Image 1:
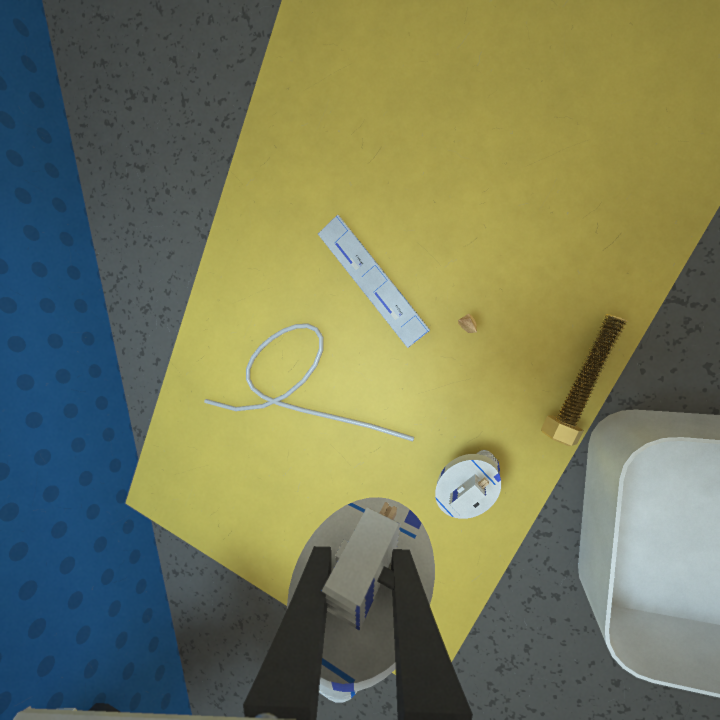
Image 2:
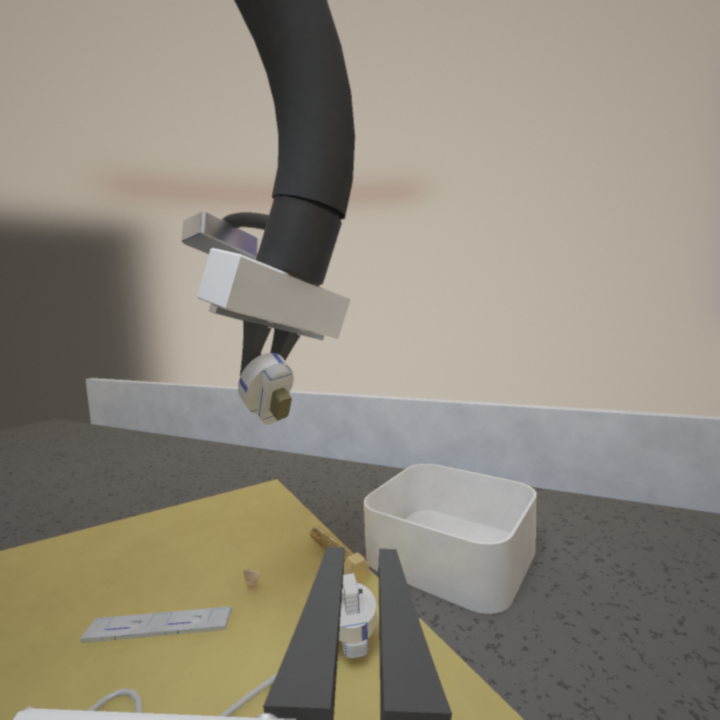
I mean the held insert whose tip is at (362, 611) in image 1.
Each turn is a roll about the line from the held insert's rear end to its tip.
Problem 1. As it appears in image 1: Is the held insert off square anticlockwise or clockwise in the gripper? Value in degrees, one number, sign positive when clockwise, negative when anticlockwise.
26.1
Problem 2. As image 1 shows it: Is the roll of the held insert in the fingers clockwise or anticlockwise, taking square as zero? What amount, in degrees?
clockwise, 26.1°
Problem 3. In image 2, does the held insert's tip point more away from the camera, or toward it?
toward
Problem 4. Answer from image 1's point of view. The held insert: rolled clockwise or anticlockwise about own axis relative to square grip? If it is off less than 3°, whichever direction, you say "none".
clockwise
